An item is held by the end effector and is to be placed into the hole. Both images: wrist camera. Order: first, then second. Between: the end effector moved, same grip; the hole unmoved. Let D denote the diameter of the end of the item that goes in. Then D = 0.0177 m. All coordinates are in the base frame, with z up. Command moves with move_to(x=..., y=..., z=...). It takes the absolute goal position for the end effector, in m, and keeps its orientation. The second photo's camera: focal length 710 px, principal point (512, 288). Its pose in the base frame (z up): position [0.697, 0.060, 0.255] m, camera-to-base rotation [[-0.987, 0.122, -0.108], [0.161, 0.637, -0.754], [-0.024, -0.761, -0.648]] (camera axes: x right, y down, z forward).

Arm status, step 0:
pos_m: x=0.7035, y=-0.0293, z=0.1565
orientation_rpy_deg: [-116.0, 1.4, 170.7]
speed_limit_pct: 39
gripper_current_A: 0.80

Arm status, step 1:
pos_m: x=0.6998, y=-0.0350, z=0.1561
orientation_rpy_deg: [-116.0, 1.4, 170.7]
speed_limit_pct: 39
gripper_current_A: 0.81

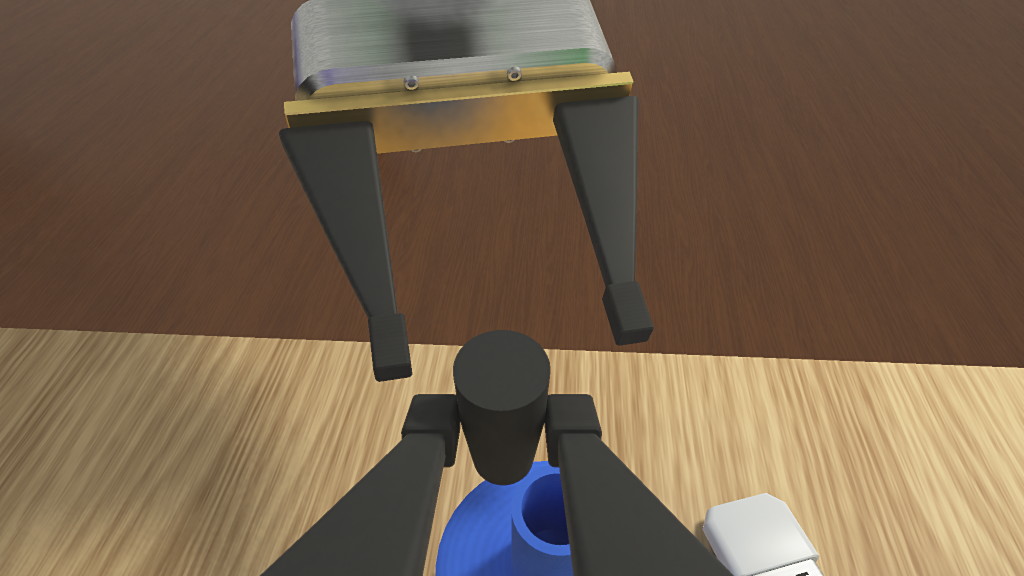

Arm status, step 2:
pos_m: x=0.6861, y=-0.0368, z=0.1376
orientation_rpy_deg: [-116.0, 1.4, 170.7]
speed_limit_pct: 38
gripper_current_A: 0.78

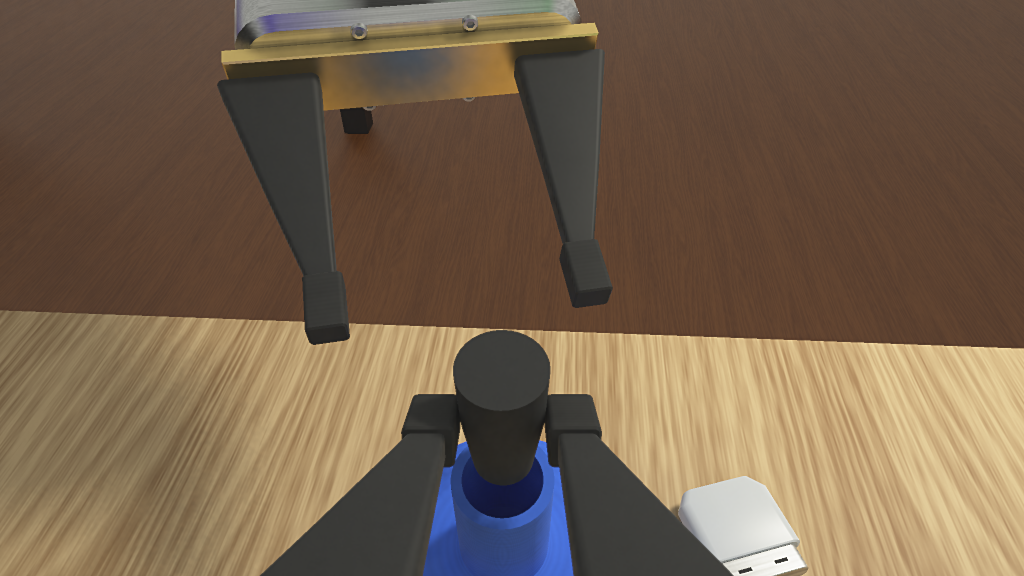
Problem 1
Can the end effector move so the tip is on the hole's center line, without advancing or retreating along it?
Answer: move_to(x=0.6870, y=-0.0323, z=0.1369)
